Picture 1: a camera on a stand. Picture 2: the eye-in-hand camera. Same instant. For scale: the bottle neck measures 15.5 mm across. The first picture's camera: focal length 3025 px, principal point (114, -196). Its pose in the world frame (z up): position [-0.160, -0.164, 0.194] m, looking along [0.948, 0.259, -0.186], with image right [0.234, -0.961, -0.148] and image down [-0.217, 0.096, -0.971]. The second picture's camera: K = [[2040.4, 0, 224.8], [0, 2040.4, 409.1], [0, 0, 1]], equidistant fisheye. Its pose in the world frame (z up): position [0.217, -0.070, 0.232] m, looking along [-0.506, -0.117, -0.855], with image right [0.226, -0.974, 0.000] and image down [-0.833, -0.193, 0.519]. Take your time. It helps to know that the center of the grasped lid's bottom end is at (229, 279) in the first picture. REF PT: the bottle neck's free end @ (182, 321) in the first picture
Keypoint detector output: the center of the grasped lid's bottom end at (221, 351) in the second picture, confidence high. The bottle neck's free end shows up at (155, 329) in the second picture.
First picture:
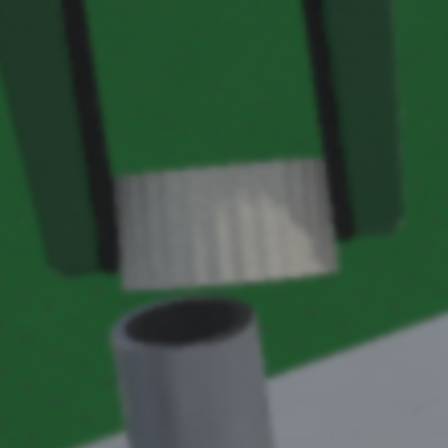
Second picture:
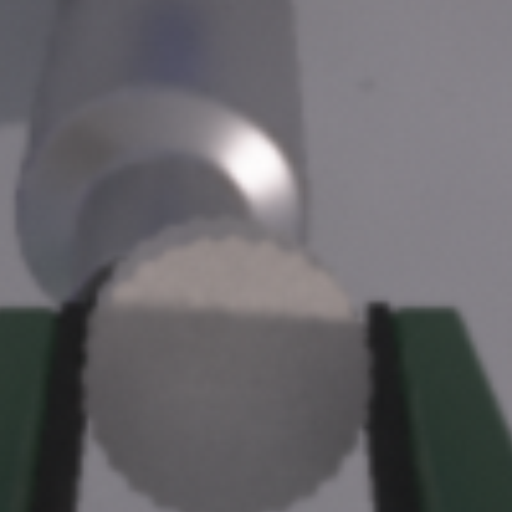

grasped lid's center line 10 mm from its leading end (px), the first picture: (220, 184)
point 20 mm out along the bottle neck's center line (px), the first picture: (155, 142)
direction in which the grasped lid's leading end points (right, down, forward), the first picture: [0.09, 0.99, -0.13]
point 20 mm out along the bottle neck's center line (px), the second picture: (147, 456)
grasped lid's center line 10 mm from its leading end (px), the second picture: (226, 377)
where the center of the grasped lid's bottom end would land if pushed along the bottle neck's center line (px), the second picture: (221, 329)
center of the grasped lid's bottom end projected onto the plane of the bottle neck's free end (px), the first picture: (234, 314)
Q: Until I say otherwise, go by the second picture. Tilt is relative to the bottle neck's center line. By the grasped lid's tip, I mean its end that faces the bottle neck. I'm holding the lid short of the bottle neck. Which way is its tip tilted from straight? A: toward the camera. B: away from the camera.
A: B
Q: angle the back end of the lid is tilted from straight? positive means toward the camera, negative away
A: +18°
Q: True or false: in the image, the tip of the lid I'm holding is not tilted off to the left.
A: False
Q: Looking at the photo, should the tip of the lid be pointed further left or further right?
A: It should be pointed further right.
